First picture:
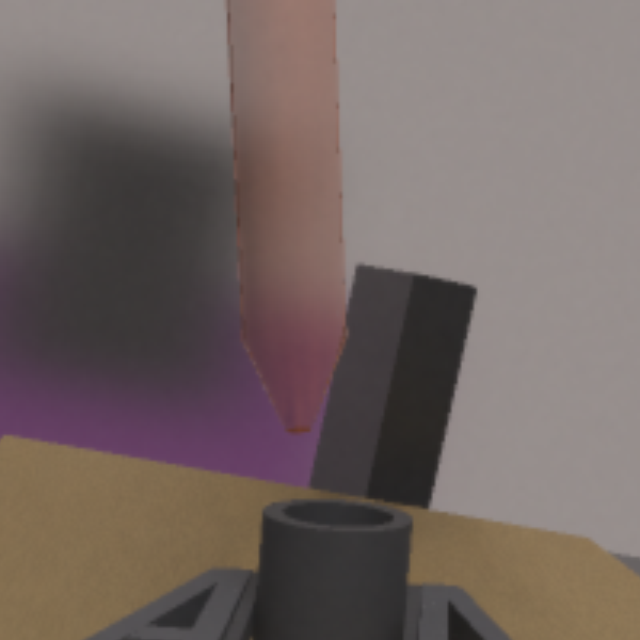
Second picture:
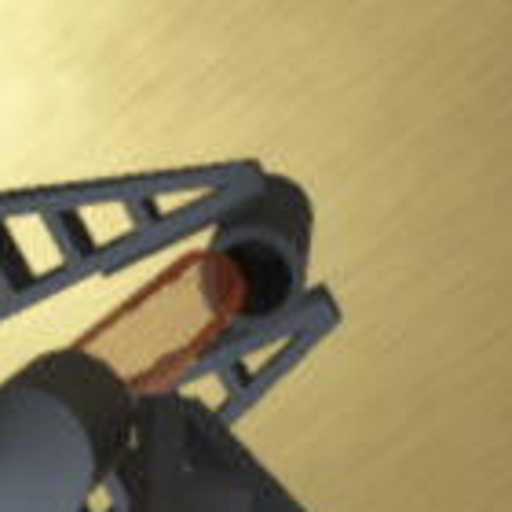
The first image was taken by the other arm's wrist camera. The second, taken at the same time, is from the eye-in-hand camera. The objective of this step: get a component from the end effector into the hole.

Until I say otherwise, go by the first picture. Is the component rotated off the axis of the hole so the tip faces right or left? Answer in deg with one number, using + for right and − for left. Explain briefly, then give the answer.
Tip at (298, 430)
30 mm back along its center line: (287, 168)
If it were straight, that would be at (318, 170)
The difference has a component of 30.3 px left
At about 8.89 px/mm, that's 30.3 / 8.89 = 3.4 mm
Its tail end leans asin(3.4 / 30) = 7° that way, so its tip points right
Final answer: 7

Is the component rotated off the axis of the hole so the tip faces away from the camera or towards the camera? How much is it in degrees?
Away, 5 deg

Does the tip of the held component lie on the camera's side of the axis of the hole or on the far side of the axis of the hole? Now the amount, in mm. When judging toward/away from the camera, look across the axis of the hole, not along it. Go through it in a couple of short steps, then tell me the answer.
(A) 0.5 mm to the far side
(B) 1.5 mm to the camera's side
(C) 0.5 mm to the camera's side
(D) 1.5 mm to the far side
The first picture: tip at (298, 430), hole at (338, 514)
The second picture: tip at (220, 272), hole at (252, 279)
Let g be the gap along the axis, d the offset away from the first picture's camera, and s the offset to the right in the first picture
s ≈ -5.3 mm
In the first picture it looks 9.2 mm out along the axis: 0.98 g + 0.2 d = 9.2
In the second picture it looks 0.3 mm out along the axis: 0.28 g - 0.71 d + 0.65 s = 0.3
Solving: g = 9.7 mm, d = -1.5 mm
Final answer: B
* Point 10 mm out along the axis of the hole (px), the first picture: (344, 429)
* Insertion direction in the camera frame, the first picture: [-0.08, 1.00, 0.04]
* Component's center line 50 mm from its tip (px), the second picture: (128, 359)
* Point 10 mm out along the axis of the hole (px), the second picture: (247, 296)
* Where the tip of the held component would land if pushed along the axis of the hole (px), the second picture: (226, 256)
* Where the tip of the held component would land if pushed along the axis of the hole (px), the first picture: (292, 514)
